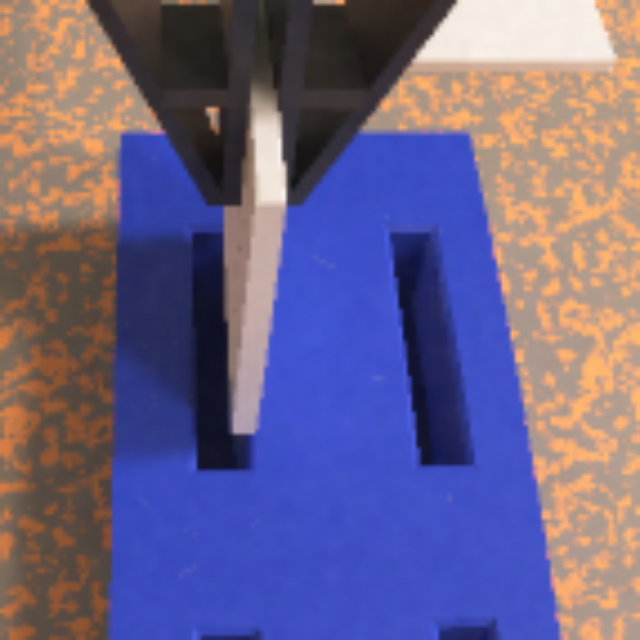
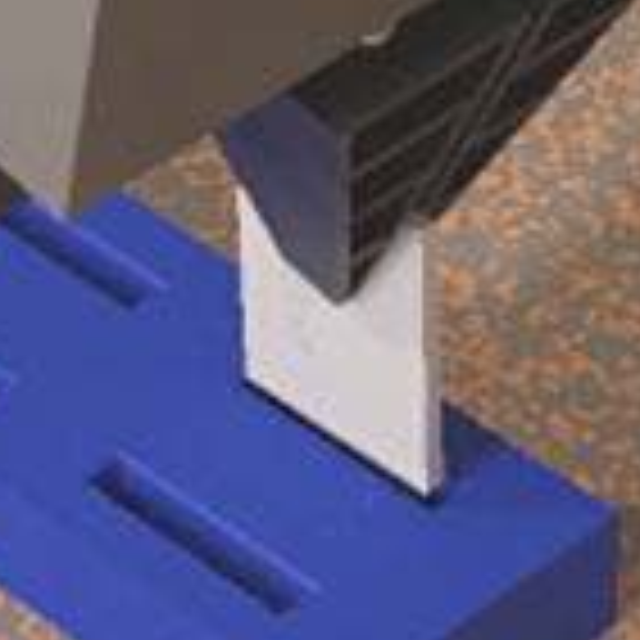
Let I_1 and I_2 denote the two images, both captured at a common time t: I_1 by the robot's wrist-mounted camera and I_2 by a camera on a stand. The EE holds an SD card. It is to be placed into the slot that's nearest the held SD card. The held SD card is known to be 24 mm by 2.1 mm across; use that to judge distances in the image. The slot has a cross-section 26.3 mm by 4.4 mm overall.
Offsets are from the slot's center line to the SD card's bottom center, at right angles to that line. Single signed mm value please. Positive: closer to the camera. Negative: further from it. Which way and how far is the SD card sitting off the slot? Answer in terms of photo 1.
-1
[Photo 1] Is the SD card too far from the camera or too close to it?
Too far from the camera, by 1 mm.
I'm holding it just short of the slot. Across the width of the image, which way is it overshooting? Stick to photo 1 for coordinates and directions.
To the right.
